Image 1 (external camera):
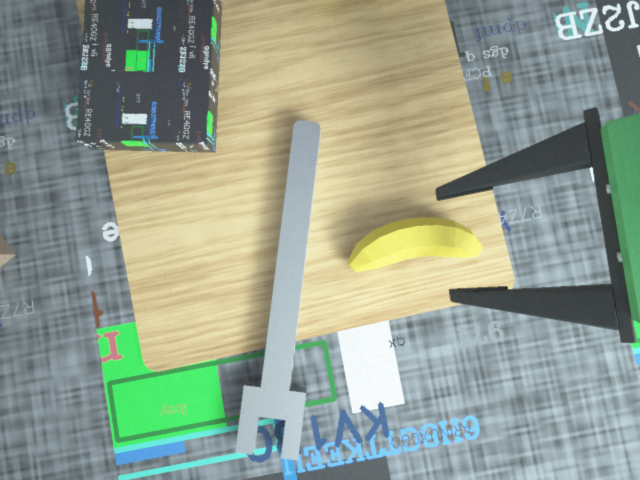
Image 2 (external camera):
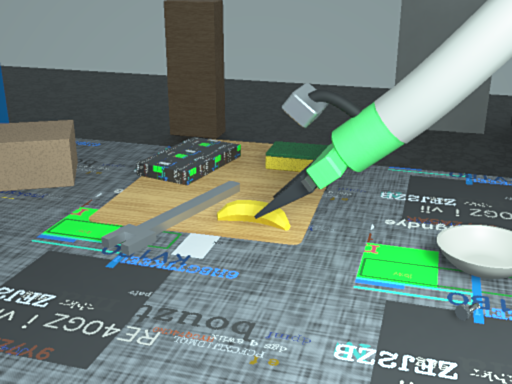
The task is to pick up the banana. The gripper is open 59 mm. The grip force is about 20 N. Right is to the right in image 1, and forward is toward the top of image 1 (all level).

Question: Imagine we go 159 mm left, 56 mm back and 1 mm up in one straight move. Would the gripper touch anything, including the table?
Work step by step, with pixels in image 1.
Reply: Path of the gripper's tip: [443, 244] to [202, 330]
Height above the table: 24 mm to 25 mm
Nothing is in the way.
Answer: No
